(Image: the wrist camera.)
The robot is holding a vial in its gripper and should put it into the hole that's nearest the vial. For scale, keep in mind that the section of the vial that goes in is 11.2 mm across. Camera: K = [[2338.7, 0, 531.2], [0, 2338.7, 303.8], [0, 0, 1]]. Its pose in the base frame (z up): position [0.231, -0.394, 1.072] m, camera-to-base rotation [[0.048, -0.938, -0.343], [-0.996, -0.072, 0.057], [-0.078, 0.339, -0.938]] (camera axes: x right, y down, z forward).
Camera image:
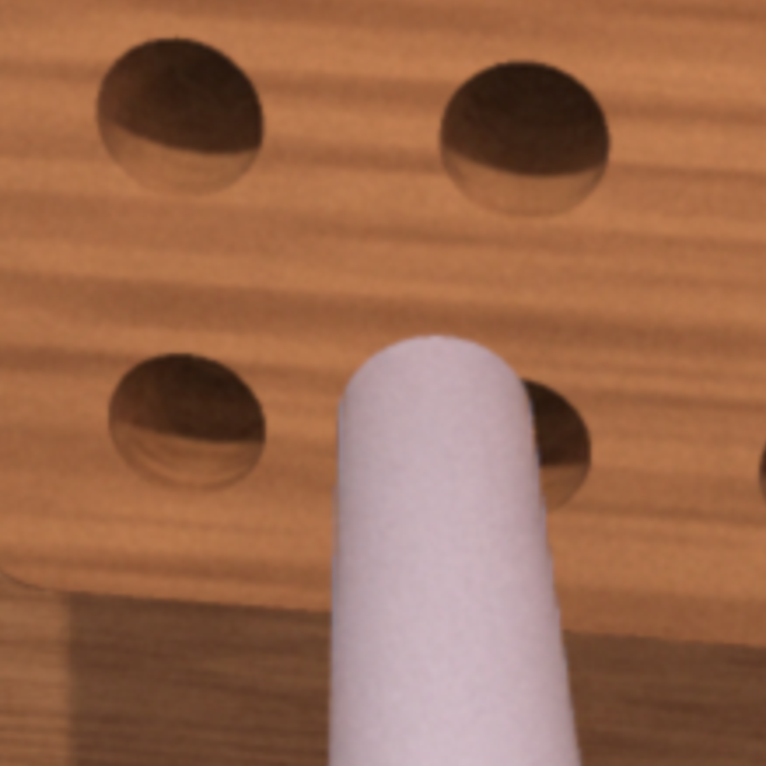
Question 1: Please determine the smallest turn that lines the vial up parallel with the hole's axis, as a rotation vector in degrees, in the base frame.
[-8, 0, -1]
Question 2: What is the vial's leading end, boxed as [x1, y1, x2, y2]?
[347, 338, 520, 491]
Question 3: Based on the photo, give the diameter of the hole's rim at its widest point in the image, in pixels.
171
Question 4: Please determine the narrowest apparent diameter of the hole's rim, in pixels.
159
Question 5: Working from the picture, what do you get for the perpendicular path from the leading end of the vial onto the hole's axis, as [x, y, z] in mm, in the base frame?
[0.9, -1.6, 0.1]
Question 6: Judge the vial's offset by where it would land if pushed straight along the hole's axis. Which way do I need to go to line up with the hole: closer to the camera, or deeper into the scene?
Closer to the camera.
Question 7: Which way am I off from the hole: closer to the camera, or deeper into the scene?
Deeper into the scene.
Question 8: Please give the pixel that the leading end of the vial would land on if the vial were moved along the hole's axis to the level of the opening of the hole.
[502, 152]
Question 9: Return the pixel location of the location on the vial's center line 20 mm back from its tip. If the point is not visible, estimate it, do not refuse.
[444, 602]
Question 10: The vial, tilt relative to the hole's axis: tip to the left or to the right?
Left
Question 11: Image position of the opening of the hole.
[524, 142]
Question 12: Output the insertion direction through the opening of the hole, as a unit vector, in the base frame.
[0.08, 0.00, -1.00]
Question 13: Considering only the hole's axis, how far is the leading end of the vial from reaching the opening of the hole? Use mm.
42.9 mm
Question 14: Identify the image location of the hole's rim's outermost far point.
[505, 218]
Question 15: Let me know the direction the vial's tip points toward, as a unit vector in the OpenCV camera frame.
[-0.06, -0.42, 0.90]
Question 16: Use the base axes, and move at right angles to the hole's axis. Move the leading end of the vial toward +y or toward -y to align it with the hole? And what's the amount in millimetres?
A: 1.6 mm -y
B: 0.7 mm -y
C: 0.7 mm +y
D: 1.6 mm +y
A
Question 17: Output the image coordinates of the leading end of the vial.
[434, 416]
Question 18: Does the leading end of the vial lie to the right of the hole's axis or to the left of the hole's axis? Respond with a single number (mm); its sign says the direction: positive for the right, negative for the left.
-1.4
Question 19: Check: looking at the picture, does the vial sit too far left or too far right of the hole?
Too far left
